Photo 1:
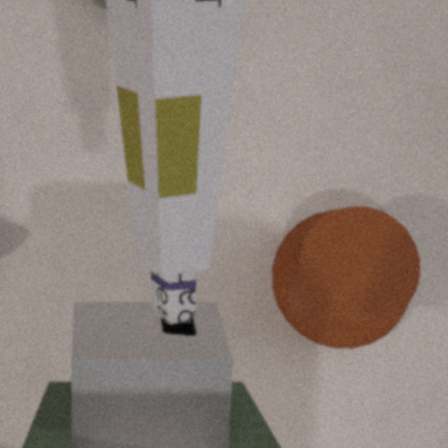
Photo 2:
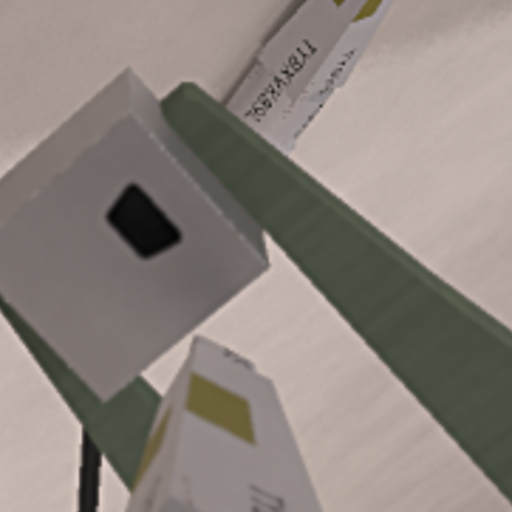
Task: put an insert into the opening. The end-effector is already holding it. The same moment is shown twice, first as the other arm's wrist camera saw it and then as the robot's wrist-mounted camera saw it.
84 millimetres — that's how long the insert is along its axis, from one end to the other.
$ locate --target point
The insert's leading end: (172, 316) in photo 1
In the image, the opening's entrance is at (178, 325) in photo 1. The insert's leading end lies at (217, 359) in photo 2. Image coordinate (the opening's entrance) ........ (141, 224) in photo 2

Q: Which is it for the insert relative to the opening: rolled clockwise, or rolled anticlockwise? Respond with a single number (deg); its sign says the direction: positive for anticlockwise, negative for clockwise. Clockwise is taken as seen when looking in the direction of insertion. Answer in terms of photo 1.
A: 20

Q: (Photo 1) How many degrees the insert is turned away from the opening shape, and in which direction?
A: 20° counterclockwise

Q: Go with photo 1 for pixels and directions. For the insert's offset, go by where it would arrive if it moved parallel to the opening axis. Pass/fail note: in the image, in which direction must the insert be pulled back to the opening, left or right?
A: Right

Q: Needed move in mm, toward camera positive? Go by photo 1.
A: -13.5 mm

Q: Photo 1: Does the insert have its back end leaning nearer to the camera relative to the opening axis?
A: No

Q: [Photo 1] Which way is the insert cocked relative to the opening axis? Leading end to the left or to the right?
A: Right

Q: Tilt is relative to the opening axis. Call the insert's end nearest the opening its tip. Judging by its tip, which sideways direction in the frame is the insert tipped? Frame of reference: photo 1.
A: Right
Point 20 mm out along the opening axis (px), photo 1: (182, 191)
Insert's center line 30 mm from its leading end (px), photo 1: (172, 83)
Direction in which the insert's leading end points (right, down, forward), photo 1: [0.03, 0.93, 0.37]
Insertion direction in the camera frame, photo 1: [0.00, 0.91, 0.41]
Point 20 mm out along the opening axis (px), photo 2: (145, 297)
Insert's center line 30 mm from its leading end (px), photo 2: (218, 490)
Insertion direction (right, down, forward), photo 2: [-0.01, -0.49, 0.87]
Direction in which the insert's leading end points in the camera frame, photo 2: [0.03, -0.48, 0.88]
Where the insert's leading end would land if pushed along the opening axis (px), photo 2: (214, 333)
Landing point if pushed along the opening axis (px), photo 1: (170, 364)
